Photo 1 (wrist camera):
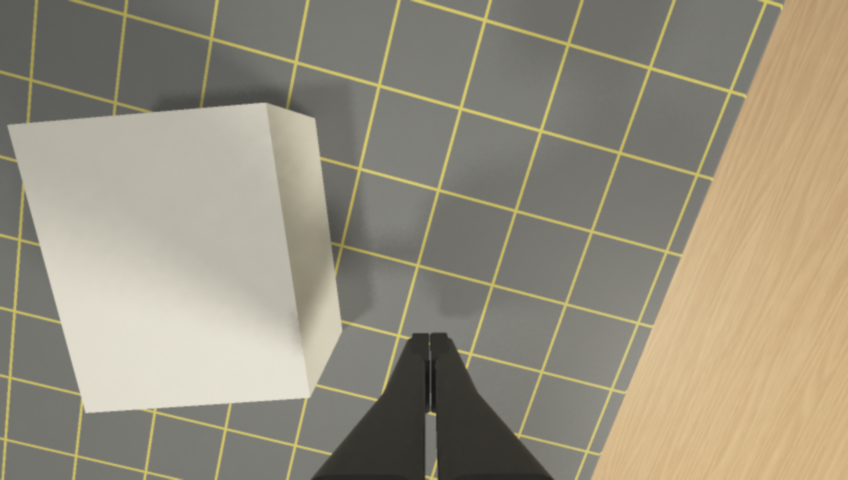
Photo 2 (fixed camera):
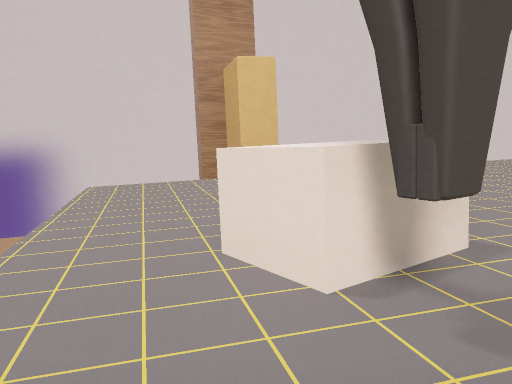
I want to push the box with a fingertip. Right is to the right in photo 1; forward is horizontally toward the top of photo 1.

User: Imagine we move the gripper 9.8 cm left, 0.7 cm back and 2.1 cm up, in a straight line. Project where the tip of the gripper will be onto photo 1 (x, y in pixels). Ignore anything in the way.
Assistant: (90, 413)

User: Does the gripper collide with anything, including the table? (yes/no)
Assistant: yes
